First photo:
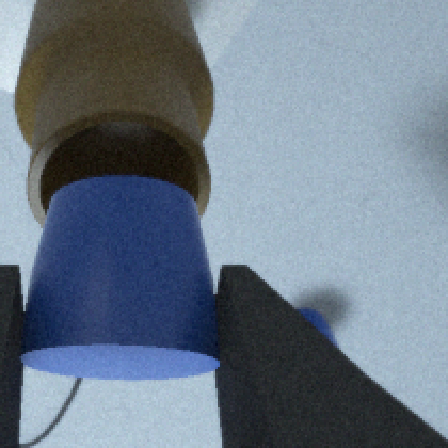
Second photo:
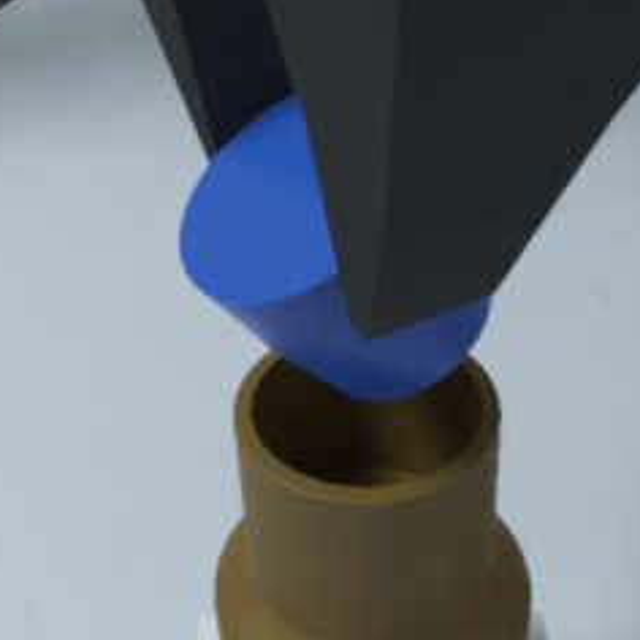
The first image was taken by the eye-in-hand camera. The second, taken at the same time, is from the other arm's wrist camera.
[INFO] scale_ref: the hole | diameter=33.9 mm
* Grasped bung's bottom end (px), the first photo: (123, 207)
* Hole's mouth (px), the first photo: (119, 191)
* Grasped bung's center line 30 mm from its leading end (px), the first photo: (119, 365)
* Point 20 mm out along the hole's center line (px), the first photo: (122, 253)
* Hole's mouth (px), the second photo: (365, 403)
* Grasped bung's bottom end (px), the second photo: (402, 314)
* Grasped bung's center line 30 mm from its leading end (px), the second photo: (293, 187)
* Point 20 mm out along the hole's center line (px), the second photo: (362, 294)
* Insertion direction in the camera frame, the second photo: [0.07, 0.82, 0.57]
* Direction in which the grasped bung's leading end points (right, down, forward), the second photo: [0.53, 0.57, 0.63]
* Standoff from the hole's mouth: 1.40 cm
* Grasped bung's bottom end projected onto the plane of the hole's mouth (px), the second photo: (402, 389)
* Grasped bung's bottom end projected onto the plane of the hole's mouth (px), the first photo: (121, 166)

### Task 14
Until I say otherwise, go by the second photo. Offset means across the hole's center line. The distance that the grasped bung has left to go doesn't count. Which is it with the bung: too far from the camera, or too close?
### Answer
Too far from the camera, 3.0 mm.

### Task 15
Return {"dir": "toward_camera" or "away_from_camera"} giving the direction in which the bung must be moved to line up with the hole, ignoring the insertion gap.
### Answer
{"dir": "toward_camera"}

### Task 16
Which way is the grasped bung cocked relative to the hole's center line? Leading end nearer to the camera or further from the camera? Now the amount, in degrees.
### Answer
Further, 15 degrees

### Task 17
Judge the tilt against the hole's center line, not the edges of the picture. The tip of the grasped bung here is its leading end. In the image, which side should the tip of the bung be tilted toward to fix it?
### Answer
Left

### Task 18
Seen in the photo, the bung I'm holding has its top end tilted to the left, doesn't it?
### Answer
Yes
